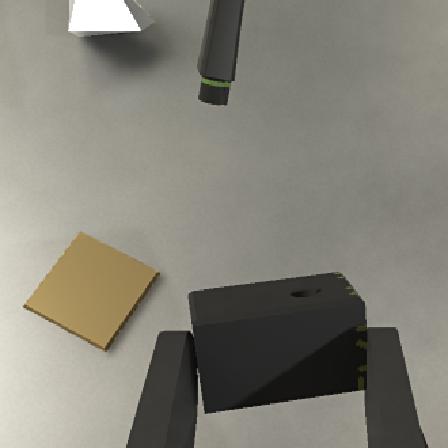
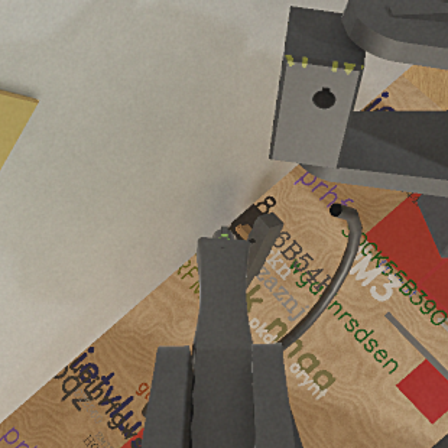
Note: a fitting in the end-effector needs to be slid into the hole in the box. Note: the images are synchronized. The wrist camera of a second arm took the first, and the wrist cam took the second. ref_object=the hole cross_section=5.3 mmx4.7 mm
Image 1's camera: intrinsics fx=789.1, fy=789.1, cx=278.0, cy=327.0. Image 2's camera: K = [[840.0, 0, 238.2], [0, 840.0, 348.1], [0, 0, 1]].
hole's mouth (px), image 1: (303, 292)
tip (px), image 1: (210, 101)
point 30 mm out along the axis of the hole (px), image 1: (288, 103)
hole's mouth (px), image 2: (324, 99)
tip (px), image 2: (223, 237)
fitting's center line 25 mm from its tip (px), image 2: (222, 320)
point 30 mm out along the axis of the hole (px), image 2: (314, 211)
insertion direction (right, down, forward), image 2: [0.11, -0.83, 0.55]
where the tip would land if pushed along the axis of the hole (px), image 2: (240, 129)
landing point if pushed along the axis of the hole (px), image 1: (230, 272)
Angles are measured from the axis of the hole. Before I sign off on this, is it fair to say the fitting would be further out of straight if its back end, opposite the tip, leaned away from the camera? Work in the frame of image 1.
No
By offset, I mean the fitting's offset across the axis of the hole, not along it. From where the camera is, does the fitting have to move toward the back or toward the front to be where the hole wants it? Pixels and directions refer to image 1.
front
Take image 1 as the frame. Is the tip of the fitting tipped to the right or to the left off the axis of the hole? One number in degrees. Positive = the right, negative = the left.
-17
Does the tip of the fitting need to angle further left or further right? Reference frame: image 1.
Further right
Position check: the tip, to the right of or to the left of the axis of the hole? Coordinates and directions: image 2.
left
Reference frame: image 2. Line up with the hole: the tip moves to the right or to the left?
right
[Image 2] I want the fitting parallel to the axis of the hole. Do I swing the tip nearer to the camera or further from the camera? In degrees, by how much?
16° nearer
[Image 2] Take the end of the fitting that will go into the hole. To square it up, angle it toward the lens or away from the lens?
Toward the lens
